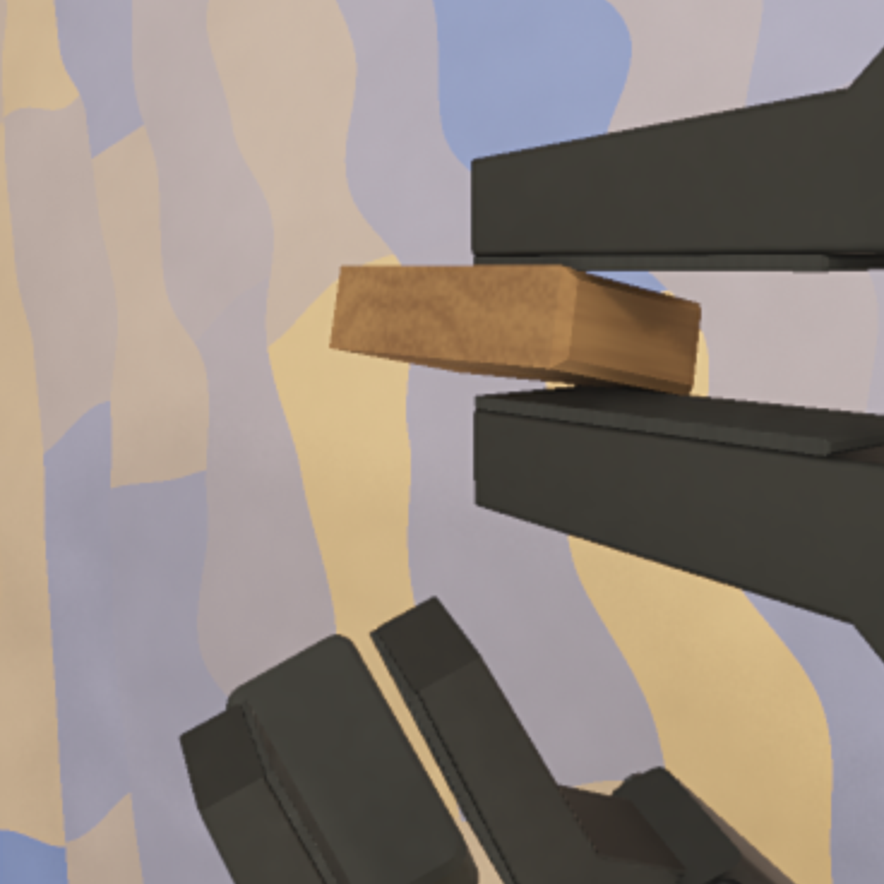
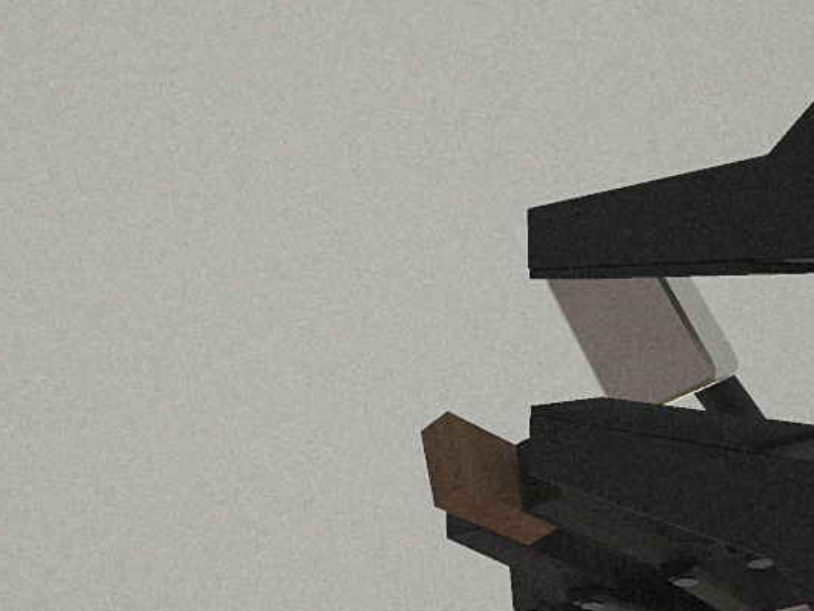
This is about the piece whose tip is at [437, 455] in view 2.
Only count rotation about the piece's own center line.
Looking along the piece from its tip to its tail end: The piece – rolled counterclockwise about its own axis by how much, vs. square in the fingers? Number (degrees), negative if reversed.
11
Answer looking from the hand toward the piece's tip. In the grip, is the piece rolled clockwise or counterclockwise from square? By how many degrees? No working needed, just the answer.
Clockwise, 11°
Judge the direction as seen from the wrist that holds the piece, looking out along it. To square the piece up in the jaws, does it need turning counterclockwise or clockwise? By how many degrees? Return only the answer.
Counterclockwise, 11°
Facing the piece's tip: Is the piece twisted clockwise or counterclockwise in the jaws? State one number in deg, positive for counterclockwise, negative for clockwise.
11
